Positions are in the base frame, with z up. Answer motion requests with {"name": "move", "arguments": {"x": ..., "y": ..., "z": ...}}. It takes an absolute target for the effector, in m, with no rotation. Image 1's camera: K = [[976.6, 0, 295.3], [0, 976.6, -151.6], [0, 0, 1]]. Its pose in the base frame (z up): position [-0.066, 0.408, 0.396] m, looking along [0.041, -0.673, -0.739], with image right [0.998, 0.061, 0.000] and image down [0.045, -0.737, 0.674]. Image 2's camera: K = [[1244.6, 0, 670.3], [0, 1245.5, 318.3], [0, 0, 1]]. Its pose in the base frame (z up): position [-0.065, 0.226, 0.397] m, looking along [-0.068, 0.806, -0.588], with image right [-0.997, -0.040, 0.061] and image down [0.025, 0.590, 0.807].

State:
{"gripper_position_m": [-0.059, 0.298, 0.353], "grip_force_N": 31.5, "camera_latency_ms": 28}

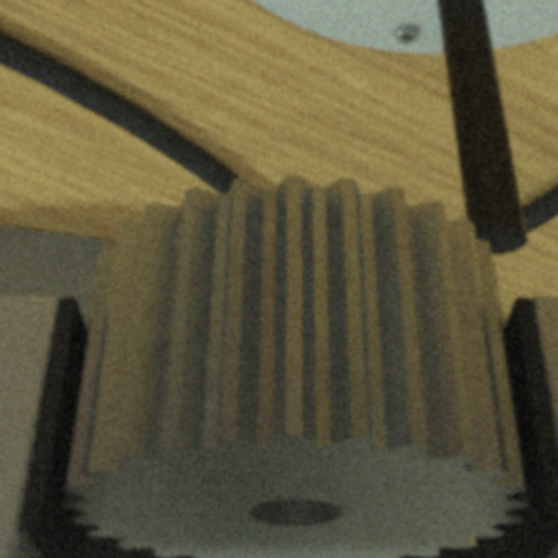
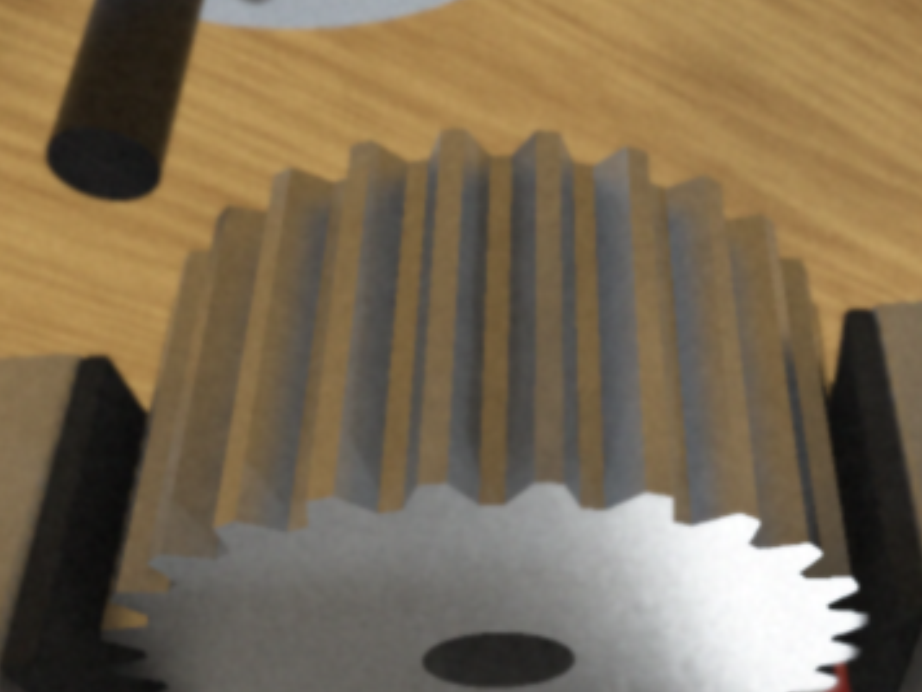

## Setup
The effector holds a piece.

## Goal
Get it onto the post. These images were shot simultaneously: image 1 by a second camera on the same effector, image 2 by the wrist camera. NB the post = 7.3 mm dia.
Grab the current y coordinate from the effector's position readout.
0.298 m
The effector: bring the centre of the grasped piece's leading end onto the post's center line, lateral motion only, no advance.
{"name": "move", "arguments": {"x": -0.033, "y": 0.288, "z": 0.353}}
